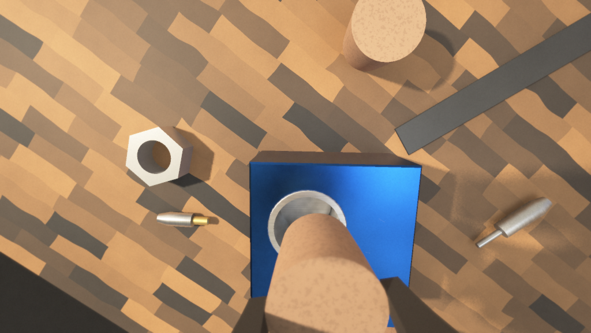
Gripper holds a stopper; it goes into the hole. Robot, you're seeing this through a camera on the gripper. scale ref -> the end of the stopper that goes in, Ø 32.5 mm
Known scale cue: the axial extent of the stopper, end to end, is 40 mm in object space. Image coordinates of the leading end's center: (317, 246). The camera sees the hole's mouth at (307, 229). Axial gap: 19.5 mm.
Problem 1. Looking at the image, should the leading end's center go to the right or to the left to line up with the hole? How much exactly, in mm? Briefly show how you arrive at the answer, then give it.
Leading end at (317, 246), hole at (307, 229)
Gap along the axis ≈ 19.5 mm
Pushed straight in, it lands at (314, 228)
Its miss has a component of 7.3 px to the right
Scale that way ≈ 2.03 px/mm
Offset = 7.3 / 2.03 = 3.6 mm
Answer: Left, 3.6 mm

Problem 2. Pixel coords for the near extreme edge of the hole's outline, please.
(303, 197)

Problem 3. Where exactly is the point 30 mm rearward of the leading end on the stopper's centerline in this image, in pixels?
(323, 291)

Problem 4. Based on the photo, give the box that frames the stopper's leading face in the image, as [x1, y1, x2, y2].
[282, 213, 352, 278]

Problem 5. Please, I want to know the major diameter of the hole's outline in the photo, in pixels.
67 px

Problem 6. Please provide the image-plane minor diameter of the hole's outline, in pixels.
63 px

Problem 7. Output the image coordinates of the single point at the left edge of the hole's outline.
(274, 232)

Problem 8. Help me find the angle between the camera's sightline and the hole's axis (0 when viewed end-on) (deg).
23°

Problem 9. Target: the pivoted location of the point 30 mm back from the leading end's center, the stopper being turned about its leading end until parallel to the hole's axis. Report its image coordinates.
(323, 291)
